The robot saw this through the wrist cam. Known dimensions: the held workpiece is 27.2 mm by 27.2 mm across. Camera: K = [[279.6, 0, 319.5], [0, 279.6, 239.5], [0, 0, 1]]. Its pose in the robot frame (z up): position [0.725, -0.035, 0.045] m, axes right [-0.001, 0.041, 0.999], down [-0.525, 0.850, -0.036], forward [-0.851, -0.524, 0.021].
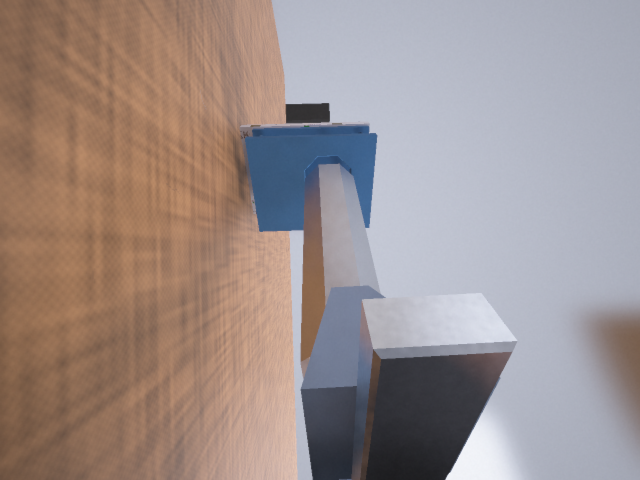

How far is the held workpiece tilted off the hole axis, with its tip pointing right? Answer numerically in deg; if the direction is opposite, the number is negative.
2

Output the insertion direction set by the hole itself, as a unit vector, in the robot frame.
[-0.44, -0.90, 0.00]

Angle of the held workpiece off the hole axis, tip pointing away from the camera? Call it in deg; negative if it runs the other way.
-9

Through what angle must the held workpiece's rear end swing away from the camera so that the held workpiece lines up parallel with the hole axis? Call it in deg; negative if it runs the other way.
-9

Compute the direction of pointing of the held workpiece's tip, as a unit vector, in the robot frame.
[-0.28, -0.96, 0.01]

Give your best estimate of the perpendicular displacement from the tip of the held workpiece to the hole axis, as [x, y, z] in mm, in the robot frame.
[0.0, 0.0, 0.0]

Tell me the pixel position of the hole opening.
(328, 179)

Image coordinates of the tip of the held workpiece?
(329, 186)

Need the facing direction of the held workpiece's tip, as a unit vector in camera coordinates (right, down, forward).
[-0.03, -0.67, 0.74]

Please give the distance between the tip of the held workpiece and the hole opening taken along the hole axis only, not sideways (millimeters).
11 mm

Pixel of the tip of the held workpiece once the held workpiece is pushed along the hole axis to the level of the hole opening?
(328, 179)
